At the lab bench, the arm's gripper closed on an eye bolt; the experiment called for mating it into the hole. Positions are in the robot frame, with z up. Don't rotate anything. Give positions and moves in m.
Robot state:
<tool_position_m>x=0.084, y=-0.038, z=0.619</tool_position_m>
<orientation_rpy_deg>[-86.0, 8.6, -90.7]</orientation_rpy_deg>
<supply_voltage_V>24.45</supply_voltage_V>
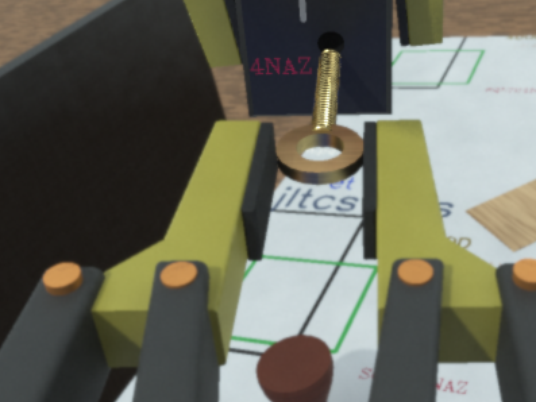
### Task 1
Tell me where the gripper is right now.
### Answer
x=0.084, y=-0.038, z=0.619
